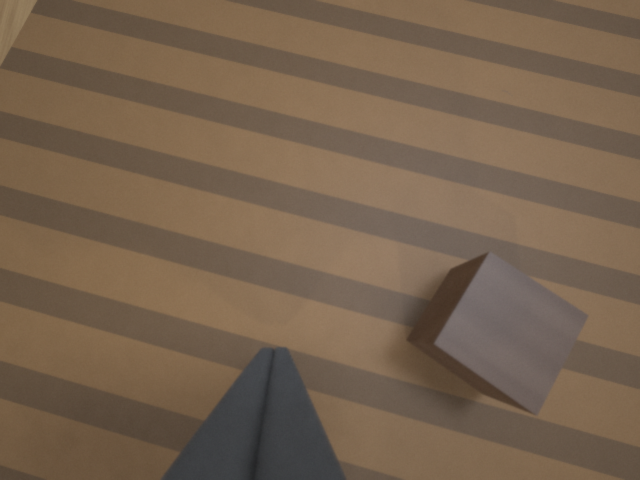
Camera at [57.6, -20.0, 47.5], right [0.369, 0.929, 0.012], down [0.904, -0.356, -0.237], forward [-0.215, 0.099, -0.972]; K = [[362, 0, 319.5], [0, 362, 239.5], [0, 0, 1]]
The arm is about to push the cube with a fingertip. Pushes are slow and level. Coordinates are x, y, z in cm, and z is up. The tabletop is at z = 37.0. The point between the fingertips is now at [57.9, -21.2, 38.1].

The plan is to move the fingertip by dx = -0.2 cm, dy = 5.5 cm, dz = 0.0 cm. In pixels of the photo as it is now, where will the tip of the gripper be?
[469, 268]

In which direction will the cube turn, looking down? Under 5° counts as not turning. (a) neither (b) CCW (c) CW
c

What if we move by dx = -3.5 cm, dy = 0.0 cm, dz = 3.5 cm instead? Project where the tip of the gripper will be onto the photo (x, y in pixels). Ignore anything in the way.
[185, 172]
